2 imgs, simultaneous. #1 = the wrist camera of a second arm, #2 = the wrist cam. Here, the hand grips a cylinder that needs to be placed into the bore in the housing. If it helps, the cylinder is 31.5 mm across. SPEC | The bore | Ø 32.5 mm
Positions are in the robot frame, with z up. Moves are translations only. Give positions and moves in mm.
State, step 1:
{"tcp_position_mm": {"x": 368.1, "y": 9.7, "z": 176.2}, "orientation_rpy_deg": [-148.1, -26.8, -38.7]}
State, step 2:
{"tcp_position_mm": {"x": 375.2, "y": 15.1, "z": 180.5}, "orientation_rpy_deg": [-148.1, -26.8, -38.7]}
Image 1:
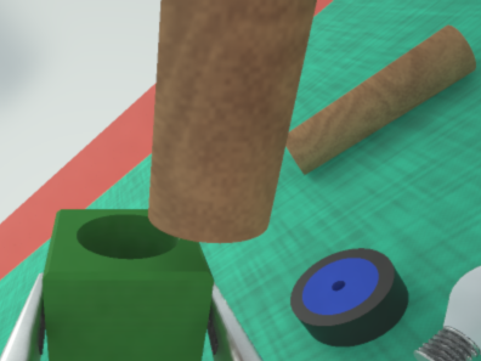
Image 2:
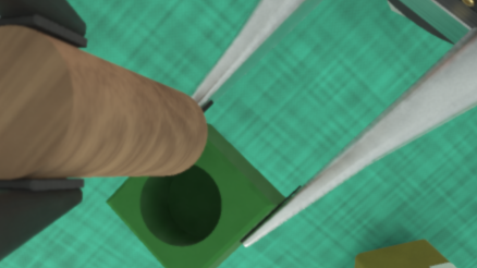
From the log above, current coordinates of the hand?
{"x": 375.2, "y": 15.1, "z": 180.5}
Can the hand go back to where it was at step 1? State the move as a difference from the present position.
{"x": -7.1, "y": -5.4, "z": -4.3}
